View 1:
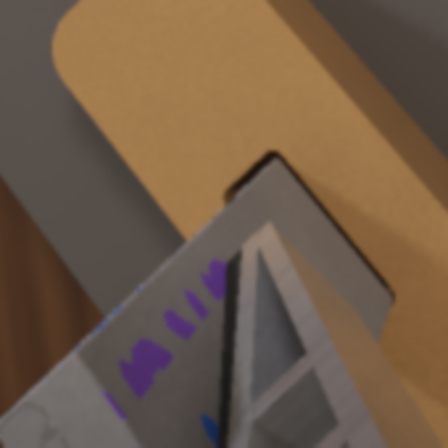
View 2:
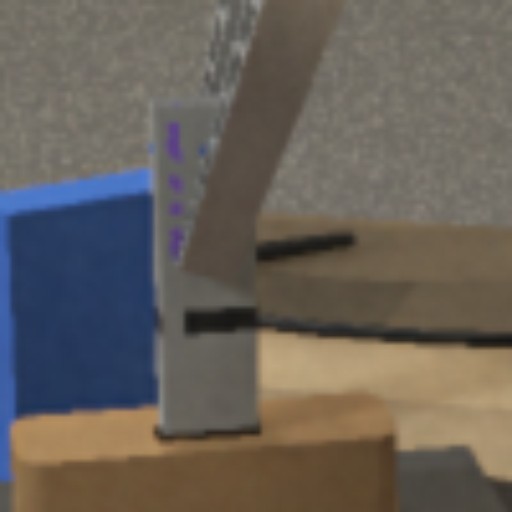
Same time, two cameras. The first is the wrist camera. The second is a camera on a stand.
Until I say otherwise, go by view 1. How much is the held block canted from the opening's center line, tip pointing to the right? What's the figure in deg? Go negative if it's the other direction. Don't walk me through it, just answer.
-0.1
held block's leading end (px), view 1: (311, 248)
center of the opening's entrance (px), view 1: (307, 246)
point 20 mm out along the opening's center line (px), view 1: (274, 295)
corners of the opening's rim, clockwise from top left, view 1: (218, 196), (274, 144), (400, 298), (341, 352)
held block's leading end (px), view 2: (209, 424)
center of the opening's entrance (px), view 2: (207, 430)
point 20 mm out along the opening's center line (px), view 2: (205, 339)
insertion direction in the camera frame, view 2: [0.00, 0.96, 0.29]
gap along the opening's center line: 1 mm
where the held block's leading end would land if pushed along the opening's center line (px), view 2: (209, 429)
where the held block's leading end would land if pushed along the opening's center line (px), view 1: (312, 246)

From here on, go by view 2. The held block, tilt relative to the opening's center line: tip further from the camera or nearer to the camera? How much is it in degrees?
nearer, 0.1°
